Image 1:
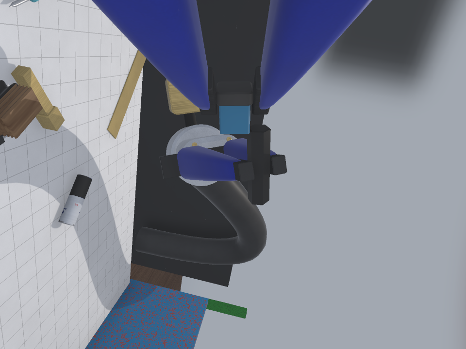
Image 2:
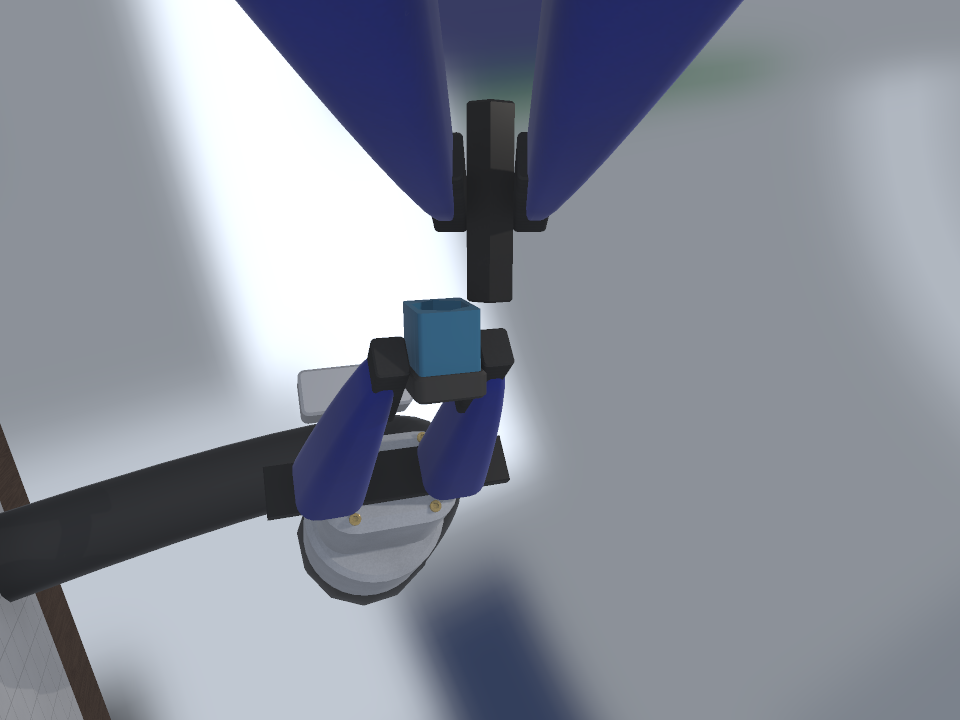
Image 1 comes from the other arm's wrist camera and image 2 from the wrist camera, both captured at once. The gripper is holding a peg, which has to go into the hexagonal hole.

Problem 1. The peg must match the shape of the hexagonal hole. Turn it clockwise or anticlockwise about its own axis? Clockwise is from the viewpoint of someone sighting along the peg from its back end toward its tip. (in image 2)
Anticlockwise
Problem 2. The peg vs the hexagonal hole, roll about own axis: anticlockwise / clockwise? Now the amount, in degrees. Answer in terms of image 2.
Clockwise, 20 degrees
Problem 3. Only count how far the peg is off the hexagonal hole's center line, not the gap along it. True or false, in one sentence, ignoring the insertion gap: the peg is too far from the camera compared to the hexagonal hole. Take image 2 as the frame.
True, it is too far from the camera.
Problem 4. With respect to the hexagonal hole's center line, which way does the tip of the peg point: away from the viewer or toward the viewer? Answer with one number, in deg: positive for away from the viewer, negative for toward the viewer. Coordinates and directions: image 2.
-3
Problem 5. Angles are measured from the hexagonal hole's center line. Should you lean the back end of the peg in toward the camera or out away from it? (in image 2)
toward
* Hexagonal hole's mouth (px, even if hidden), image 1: [234, 127]
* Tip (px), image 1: [258, 127]
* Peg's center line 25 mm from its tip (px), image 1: [258, 165]
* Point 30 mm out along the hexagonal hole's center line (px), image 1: [235, 171]
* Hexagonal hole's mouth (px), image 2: [440, 305]
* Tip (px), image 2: [489, 300]
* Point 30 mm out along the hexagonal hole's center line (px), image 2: [437, 189]
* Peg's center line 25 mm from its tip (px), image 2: [490, 206]
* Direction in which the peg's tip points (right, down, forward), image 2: [0.00, 0.98, 0.22]
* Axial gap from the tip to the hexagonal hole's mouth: 0.5 mm
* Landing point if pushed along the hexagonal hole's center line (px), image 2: [489, 301]
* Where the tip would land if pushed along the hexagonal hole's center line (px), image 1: [258, 126]
